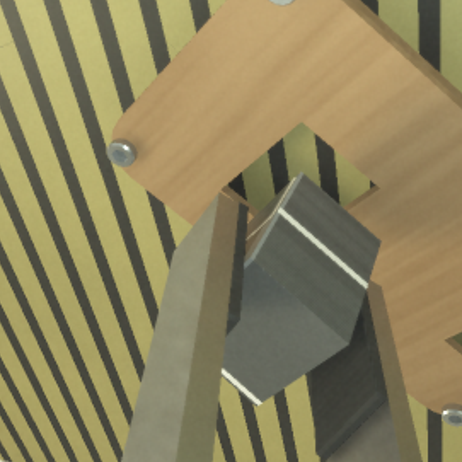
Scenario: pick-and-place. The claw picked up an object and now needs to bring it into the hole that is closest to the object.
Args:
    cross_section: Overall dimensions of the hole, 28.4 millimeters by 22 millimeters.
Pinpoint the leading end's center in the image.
(301, 241)
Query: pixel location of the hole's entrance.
(297, 189)
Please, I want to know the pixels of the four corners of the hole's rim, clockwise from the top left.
(220, 189), (301, 121), (380, 188), (293, 248)
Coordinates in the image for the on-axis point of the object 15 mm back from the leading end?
(274, 295)
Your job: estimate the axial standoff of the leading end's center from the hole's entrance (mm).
12.2
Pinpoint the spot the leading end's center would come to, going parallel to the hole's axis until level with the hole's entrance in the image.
(312, 199)
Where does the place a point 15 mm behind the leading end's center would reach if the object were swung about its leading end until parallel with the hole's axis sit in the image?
(283, 304)
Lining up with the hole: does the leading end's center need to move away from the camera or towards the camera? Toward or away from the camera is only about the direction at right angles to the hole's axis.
towards
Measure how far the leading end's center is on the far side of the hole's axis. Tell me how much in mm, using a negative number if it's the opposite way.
1.4
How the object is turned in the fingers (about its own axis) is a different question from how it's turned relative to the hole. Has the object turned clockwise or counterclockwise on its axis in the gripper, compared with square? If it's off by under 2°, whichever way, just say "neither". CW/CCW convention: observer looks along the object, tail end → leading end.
neither
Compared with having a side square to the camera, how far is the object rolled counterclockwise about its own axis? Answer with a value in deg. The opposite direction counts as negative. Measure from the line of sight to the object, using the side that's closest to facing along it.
-17
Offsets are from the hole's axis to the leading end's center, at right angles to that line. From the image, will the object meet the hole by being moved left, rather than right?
Yes
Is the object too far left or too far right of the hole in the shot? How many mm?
Right, 3.8 mm
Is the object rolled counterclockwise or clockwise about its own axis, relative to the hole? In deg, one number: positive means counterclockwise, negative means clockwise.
5
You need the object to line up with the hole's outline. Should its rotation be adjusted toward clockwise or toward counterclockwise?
It should be adjusted toward clockwise.
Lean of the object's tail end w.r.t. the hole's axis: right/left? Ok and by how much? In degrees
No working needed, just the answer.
8° left
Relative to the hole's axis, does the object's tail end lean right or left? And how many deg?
8° left
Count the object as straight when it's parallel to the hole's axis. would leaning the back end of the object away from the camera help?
yes
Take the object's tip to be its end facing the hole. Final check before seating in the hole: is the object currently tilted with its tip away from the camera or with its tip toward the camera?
It is tilted with its tip 4° away from the camera.
